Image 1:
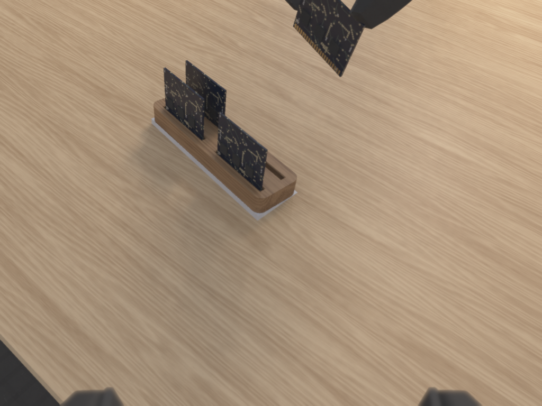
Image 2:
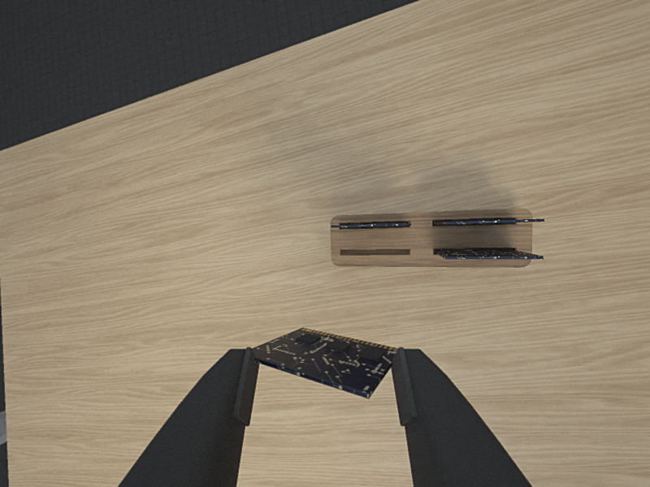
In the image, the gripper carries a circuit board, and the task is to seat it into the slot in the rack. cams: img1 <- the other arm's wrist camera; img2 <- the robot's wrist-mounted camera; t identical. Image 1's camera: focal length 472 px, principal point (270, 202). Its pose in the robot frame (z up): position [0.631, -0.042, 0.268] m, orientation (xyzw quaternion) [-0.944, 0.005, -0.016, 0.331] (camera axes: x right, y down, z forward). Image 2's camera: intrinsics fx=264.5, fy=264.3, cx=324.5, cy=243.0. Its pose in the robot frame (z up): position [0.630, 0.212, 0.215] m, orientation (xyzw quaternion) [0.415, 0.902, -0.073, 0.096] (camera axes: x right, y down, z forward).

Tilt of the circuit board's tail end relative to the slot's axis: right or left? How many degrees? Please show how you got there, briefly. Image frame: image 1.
Leading end at (316, 51)
30 mm back along its center line: (330, 13)
If it were straight, that would be at (326, 4)
The difference has a component of 5.6 px right
At about 1.7 px/mm, that's 5.6 / 1.7 = 3.3 mm
Its tail end leans asin(3.3 / 30) = 6° that way, so its leading end points left
Final answer: right, 6°
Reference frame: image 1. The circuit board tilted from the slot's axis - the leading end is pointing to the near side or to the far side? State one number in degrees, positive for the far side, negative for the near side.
15
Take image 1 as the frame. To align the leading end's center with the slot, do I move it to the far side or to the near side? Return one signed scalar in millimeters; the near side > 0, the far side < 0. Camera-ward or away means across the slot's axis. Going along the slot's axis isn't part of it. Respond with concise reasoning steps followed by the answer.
Leading end at (316, 51), slot at (259, 158)
Gap along the axis ≈ 81.9 mm
Pushed straight in, it lands at (296, 149)
Its miss has a component of 15.8 px to the far side
Scale that way ≈ 0.86 px/mm
Offset = 15.8 / 0.86 = 18.4 mm
Final answer: 18.4
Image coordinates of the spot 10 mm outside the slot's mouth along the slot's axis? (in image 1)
(260, 148)
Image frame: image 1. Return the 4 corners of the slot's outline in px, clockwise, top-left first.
(235, 141), (239, 139), (284, 177), (281, 179)
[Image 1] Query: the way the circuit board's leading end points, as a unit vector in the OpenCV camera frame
[-0.19, 0.45, 0.87]
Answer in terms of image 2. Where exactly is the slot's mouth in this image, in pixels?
(373, 252)
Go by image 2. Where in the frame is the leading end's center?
(347, 338)
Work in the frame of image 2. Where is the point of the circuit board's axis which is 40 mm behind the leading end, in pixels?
(297, 371)
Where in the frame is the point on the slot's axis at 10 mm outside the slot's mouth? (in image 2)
(373, 253)
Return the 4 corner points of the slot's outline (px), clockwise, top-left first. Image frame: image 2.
(340, 249), (409, 249), (409, 254), (340, 254)
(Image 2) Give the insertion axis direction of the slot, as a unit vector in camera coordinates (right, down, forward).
[0.23, -0.07, 0.97]
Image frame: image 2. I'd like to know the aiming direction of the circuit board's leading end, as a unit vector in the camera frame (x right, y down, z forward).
[0.47, 0.05, 0.88]
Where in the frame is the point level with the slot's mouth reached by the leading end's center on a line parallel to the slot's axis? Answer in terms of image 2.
(363, 293)
